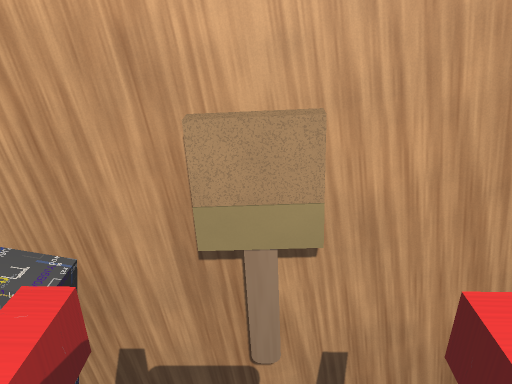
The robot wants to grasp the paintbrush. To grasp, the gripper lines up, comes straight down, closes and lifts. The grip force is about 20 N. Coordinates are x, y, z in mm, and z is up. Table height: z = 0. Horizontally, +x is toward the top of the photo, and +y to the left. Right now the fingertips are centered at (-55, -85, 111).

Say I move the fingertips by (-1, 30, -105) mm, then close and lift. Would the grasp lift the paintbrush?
No
